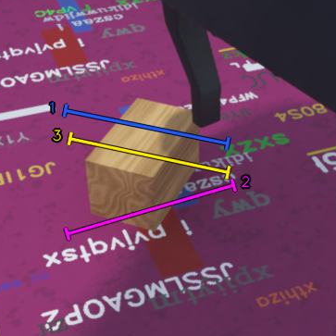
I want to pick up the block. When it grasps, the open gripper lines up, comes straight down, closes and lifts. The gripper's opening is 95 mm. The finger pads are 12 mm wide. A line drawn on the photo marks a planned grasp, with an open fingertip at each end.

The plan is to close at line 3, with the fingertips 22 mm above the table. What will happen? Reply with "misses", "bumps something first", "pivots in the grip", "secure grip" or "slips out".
secure grip
